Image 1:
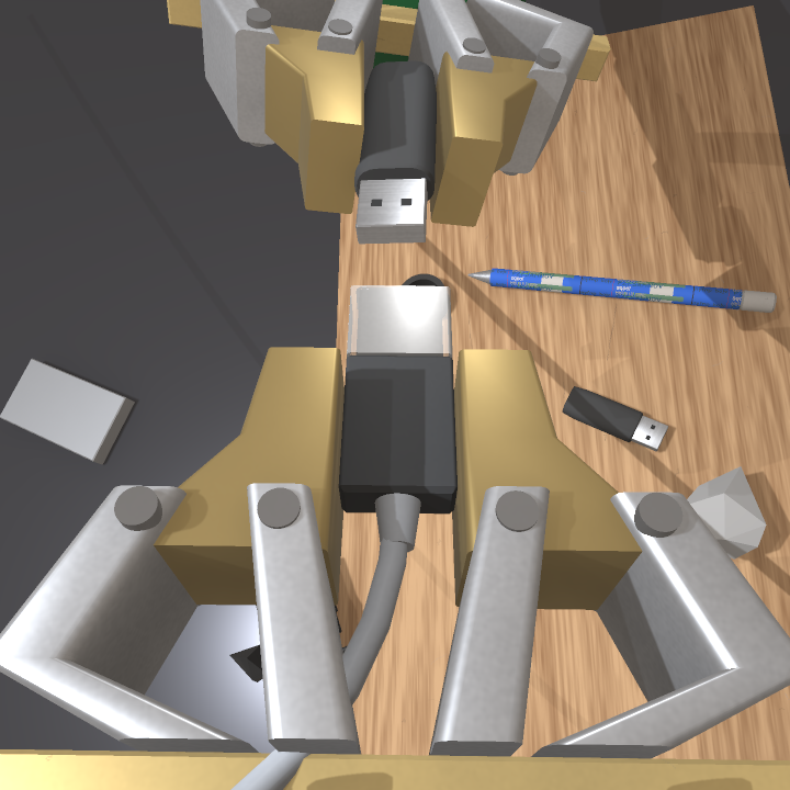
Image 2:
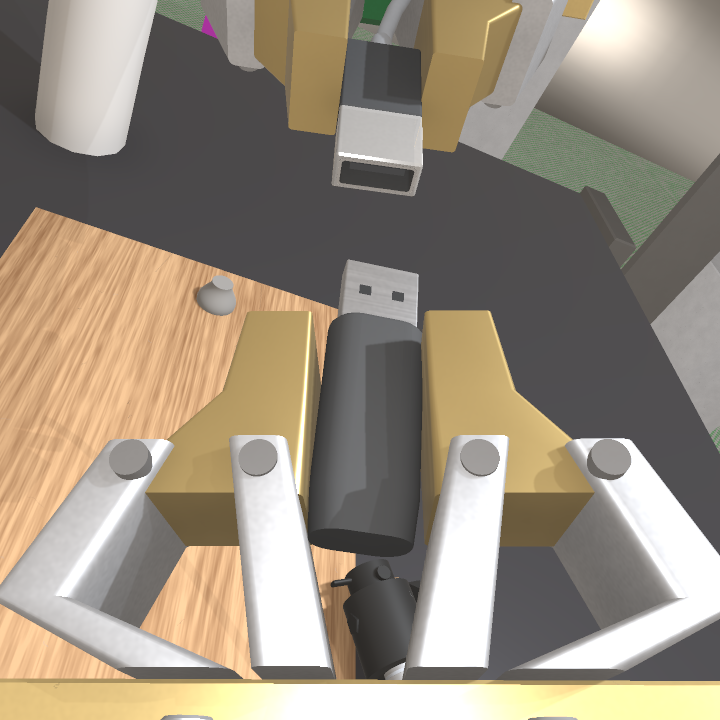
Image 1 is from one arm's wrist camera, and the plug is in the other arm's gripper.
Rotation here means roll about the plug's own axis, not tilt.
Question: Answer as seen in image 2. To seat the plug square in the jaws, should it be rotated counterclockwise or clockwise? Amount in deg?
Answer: 13 deg counterclockwise

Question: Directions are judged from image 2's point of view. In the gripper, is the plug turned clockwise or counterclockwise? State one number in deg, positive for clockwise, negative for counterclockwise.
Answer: 13

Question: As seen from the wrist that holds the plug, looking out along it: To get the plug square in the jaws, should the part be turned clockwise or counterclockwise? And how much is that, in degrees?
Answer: 13 deg counterclockwise
